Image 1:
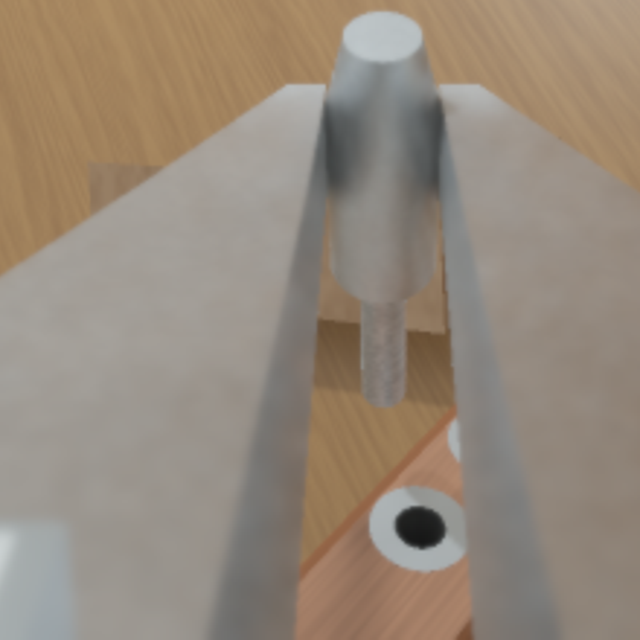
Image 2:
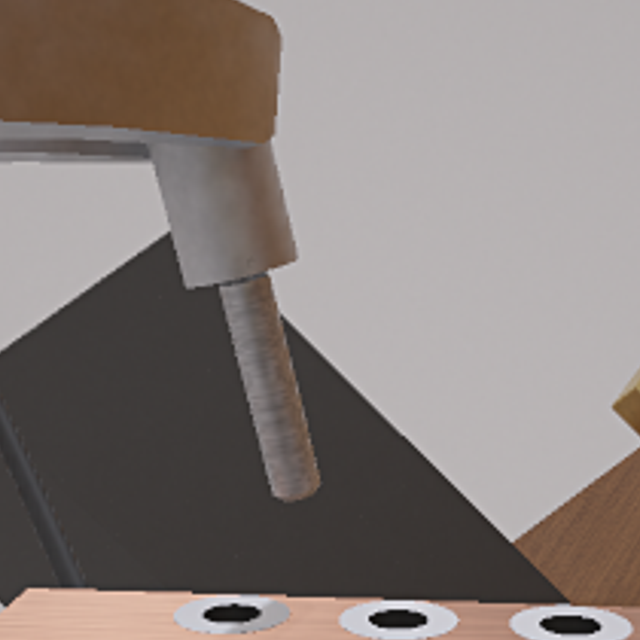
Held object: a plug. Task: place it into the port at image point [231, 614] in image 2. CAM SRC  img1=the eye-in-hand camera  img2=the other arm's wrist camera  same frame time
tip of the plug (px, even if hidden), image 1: [383, 392]
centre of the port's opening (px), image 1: [420, 527]
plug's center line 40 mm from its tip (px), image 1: [382, 57]
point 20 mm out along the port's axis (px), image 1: [443, 349]
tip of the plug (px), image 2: [298, 495]
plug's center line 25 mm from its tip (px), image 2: [218, 178]
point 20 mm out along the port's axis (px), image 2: [221, 354]
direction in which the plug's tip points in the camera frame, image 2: [0.23, 0.91, 0.34]
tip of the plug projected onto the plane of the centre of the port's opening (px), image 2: [300, 585]
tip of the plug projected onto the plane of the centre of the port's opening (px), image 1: [376, 455]
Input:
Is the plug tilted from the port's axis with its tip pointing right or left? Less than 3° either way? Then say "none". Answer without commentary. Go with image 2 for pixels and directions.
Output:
right
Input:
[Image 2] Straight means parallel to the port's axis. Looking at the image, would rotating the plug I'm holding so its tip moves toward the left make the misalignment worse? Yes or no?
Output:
No
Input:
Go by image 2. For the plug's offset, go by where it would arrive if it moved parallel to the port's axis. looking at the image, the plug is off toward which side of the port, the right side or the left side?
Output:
the right side
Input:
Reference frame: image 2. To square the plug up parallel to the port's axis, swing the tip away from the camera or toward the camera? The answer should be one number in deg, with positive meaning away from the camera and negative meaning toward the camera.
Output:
-0.4
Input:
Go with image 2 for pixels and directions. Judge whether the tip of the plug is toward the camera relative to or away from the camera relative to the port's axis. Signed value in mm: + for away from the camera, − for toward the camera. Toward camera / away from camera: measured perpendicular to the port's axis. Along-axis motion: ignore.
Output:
6.8
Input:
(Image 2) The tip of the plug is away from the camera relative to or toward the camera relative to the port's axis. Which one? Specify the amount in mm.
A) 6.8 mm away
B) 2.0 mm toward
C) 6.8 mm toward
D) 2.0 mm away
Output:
A
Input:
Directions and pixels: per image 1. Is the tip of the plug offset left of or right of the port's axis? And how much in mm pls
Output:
left, 4.7 mm
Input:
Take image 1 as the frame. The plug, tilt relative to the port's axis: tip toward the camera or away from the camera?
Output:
away
